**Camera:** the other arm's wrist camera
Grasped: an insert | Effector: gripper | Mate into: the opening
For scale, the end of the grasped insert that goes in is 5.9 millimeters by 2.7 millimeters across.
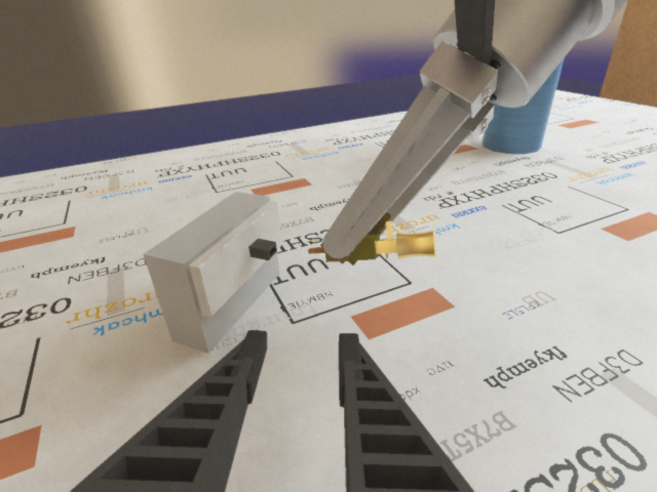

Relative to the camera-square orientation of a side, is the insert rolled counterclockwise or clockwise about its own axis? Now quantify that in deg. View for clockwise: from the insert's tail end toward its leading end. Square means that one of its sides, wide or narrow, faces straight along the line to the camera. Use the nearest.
Hard to tell from this view: probably between 9.0° clockwise and 36.0° counterclockwise. A closer look or another angle would help.

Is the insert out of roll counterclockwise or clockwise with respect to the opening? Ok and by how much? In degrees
Hard to tell from this view: somewhere between 26.0° clockwise and 19.0° counterclockwise. A closer look or another angle would help.

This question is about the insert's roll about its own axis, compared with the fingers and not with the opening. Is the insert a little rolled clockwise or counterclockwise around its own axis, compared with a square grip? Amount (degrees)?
Can't tell exactly from this view: probably between 9.0° clockwise and 36.0° counterclockwise. I'd look again from closer, or from another side.

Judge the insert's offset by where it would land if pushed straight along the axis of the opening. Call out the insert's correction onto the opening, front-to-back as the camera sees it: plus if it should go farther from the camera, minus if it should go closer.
+2.3 mm

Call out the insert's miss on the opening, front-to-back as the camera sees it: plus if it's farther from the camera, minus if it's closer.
-2.3 mm

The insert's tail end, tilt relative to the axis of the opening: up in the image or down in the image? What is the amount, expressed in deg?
up, 13.3°
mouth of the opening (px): [272, 251]
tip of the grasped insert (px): [310, 250]
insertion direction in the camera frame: [-0.92, -0.17, 0.35]
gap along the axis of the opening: 24.0 mm
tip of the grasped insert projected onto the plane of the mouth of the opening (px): [272, 243]
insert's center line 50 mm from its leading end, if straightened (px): [399, 267]
